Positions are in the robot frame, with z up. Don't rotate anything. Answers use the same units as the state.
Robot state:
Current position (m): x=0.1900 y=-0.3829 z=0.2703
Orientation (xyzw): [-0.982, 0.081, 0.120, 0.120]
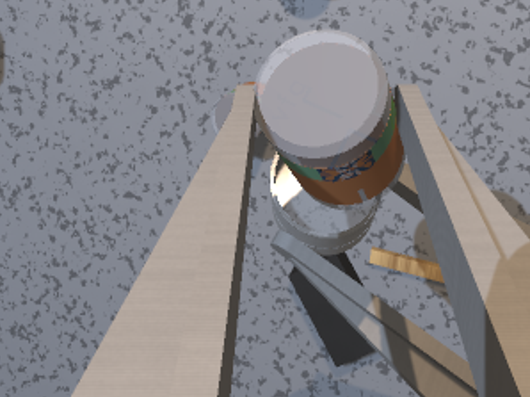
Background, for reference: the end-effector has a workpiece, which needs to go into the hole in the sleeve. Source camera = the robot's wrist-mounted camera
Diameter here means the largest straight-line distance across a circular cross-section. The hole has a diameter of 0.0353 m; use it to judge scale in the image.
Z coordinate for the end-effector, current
0.2703

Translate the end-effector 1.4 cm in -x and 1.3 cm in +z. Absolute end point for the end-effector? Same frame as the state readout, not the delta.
x=0.1760 y=-0.3829 z=0.2833
